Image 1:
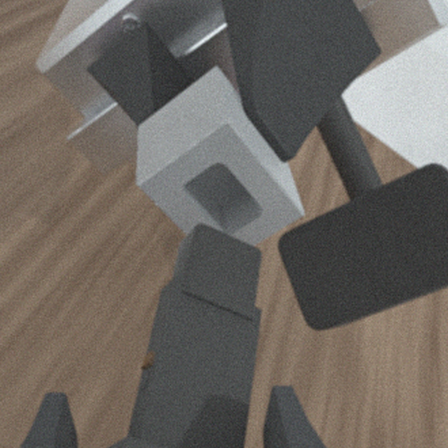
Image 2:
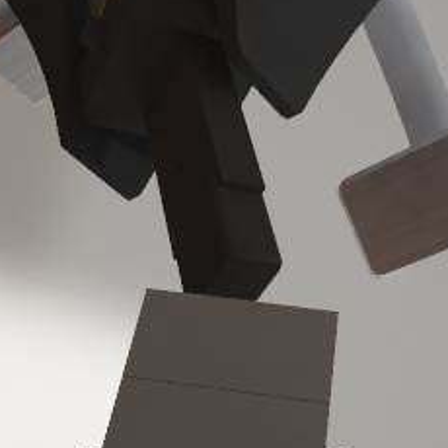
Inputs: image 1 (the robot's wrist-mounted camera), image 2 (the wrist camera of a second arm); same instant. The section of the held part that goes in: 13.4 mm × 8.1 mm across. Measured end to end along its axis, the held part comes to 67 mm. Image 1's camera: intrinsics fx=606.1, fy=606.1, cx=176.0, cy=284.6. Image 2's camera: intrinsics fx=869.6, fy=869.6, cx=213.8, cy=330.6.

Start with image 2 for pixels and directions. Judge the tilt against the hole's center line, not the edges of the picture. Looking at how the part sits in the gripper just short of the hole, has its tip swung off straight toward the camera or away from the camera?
Its tip has swung 3° away from the camera.
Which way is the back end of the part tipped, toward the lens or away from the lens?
Toward the lens
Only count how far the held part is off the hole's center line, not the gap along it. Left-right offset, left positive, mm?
2.3 mm
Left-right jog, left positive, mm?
-2.3 mm
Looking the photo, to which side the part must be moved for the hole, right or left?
Right
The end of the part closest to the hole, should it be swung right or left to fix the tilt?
It should be swung left.
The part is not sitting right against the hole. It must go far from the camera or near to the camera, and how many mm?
Far from the camera, by 0.6 mm.
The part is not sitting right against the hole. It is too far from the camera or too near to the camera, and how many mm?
Too near to the camera, by 0.6 mm.
